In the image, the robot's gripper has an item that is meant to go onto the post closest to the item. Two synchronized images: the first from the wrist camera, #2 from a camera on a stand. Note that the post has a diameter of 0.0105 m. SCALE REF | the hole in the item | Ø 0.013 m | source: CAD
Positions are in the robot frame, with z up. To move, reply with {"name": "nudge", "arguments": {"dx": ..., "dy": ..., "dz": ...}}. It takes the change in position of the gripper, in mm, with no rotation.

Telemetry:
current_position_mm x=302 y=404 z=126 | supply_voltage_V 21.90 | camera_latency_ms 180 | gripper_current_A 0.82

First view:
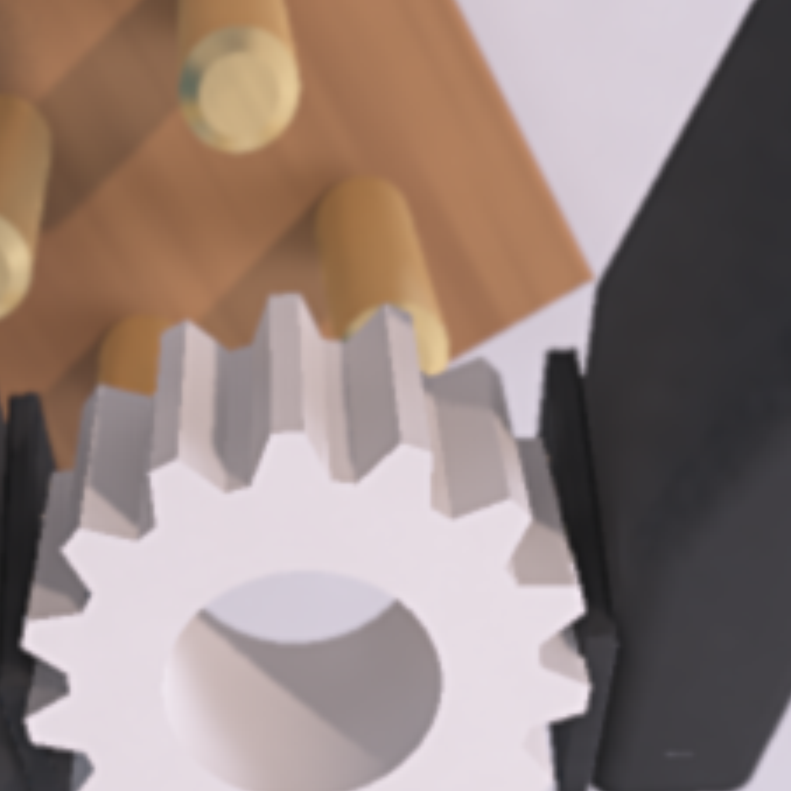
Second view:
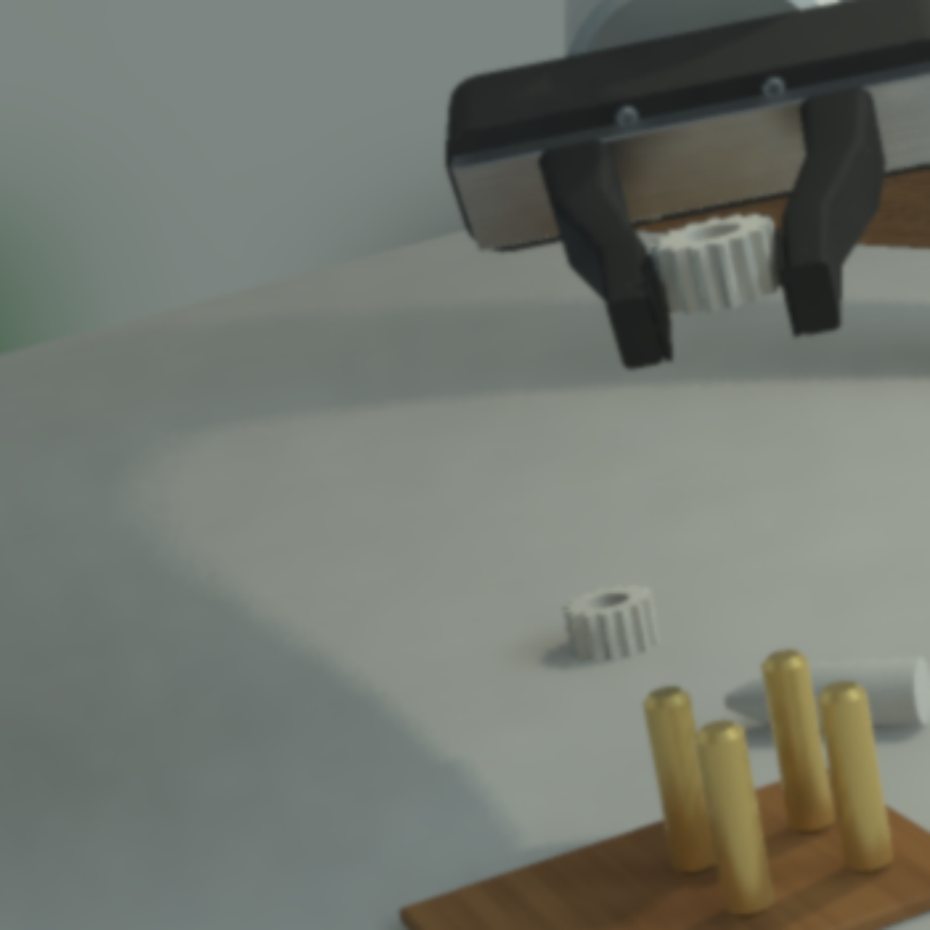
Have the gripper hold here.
{"name": "nudge", "arguments": {"dx": 0, "dy": 0, "dz": 0}}
